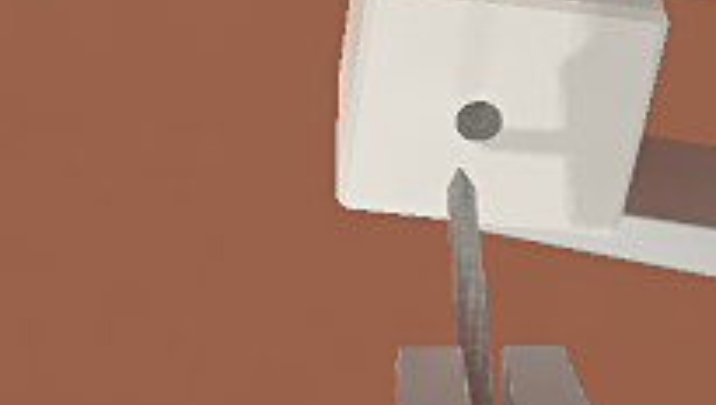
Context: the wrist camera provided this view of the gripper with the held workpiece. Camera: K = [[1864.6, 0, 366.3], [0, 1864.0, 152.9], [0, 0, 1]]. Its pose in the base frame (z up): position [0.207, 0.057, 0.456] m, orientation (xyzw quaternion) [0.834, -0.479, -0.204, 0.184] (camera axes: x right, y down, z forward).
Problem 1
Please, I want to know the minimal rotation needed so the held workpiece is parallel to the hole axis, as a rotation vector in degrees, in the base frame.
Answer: [0, 0, 0]
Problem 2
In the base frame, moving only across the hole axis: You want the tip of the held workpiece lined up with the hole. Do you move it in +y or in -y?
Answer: -y
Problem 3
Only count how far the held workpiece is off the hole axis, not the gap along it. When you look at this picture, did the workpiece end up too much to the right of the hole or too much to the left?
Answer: left
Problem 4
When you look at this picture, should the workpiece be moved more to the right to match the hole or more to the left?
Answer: right
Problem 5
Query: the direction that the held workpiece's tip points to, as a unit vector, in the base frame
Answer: [-0.06, 0.15, -0.99]
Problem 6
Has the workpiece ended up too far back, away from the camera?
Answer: Yes
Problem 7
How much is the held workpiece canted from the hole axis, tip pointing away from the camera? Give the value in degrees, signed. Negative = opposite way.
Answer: 0
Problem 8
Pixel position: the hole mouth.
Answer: [479, 121]
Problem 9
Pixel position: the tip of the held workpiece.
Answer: [459, 168]
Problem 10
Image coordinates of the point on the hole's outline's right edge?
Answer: [502, 119]
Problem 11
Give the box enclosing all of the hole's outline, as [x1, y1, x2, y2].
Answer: [455, 101, 502, 142]
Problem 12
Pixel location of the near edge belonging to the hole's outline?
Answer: [477, 101]
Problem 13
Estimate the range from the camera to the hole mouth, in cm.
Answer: 23.3 cm
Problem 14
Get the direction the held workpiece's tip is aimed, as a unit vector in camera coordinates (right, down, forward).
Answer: [0.00, -0.52, 0.85]
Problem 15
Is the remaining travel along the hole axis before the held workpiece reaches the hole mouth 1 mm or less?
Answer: no
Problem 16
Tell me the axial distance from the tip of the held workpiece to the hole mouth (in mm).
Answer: 7.3
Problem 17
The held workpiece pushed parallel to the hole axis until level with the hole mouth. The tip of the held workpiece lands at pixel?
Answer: [456, 137]
